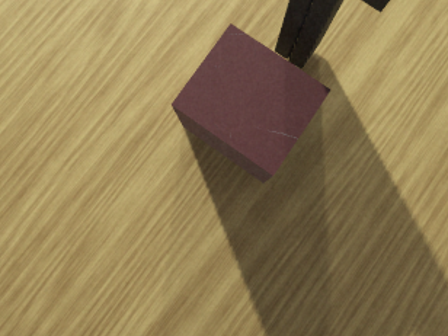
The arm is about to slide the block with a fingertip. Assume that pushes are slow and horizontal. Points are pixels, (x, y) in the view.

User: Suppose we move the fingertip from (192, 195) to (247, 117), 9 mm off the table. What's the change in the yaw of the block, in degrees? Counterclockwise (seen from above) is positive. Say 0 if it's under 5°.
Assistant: 0
